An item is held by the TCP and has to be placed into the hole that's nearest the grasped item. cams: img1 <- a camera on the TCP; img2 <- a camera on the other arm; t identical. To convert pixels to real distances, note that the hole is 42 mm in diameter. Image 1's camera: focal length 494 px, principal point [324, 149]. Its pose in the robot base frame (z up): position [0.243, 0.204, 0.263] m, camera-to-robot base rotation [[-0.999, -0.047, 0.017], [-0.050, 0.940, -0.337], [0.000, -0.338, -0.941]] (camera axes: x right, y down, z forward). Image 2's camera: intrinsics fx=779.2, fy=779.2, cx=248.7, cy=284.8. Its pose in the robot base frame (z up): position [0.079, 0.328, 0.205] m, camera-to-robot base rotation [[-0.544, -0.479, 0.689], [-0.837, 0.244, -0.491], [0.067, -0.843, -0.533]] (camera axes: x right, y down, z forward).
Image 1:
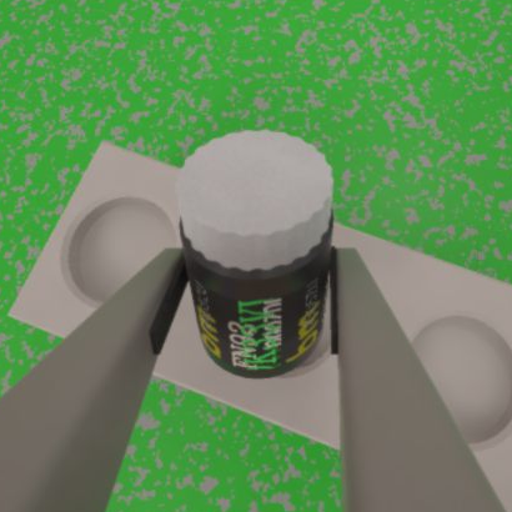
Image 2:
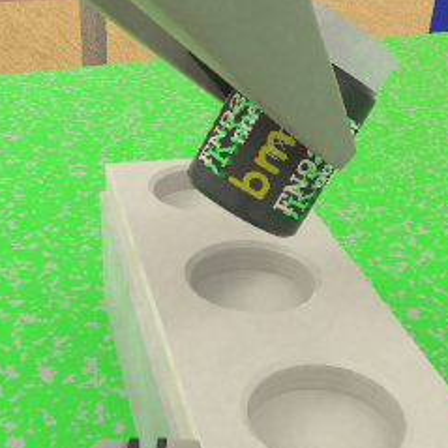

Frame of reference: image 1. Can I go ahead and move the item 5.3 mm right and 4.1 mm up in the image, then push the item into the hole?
Not yet. Tilt the item's tail end 3° left and 31° down in the image, pivoting on its leading end. Then make that move, and slide it straight in.

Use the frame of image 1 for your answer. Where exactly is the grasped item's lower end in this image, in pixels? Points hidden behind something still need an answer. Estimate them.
[262, 321]

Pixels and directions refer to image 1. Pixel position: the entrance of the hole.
[284, 310]

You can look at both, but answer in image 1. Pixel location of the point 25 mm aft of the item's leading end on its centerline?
[260, 273]

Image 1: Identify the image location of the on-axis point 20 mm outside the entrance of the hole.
[280, 308]

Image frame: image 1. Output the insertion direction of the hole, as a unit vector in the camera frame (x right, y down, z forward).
[0.00, 0.34, 0.94]

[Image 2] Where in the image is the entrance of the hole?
[253, 273]

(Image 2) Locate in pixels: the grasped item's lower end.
[238, 207]

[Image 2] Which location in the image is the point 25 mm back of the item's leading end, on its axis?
[278, 138]

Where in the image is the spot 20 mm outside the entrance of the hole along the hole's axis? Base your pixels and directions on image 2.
[257, 220]

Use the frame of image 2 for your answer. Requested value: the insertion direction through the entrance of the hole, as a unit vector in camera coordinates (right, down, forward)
[-0.07, 0.84, 0.53]

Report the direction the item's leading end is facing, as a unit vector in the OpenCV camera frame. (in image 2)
[-0.51, 0.83, 0.22]

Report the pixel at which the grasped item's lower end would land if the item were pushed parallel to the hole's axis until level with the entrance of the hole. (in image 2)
[234, 269]

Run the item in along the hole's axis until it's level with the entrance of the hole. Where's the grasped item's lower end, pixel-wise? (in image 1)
[270, 322]

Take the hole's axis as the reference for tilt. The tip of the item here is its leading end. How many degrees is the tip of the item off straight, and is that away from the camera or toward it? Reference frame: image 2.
18°, toward the camera

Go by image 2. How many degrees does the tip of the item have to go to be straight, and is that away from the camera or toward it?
18°, away from the camera
